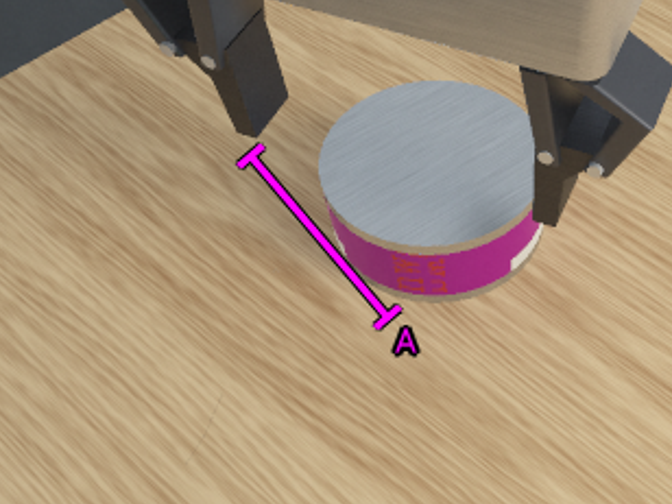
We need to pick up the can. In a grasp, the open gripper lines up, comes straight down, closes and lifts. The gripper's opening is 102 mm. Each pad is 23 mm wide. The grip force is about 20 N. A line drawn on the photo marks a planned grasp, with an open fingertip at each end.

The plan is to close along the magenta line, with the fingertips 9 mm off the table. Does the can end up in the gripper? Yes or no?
No
